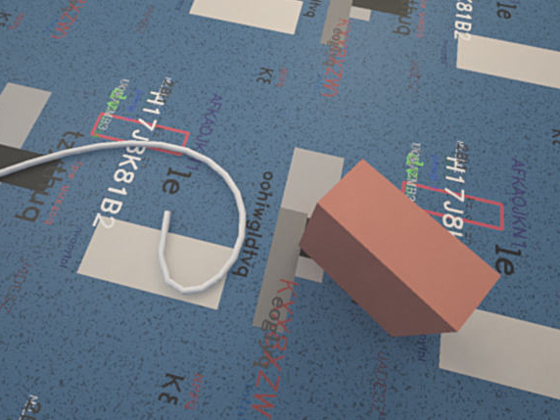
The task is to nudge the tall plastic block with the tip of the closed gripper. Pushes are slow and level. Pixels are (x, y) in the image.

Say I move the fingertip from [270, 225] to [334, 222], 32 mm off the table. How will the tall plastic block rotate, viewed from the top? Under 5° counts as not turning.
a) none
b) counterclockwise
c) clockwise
c
